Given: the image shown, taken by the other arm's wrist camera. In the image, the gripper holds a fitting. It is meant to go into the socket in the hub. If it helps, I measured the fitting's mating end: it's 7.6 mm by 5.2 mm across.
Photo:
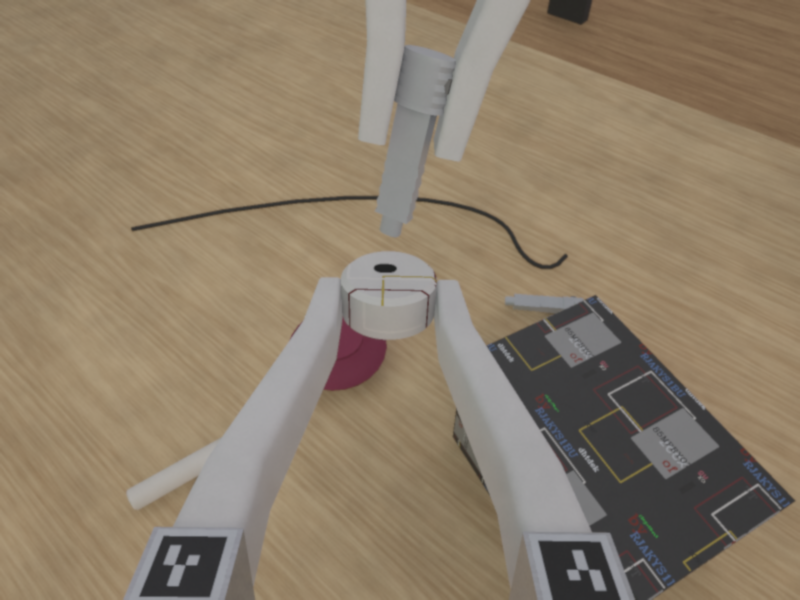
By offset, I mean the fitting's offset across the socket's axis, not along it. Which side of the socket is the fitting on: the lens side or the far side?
the far side
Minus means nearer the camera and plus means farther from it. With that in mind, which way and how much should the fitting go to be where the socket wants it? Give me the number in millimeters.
-1.0 mm
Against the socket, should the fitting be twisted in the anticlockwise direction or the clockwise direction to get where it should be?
anticlockwise
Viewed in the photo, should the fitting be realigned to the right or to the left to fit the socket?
Left
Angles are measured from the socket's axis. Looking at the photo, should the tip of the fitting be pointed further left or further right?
It should be pointed further right.
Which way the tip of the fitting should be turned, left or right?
It should be turned to the right.
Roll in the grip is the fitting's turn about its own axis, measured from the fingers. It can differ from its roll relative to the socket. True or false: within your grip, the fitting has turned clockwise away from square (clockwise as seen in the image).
True
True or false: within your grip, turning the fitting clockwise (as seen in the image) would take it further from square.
True
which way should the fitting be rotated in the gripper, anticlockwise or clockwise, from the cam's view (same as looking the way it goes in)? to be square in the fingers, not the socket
anticlockwise
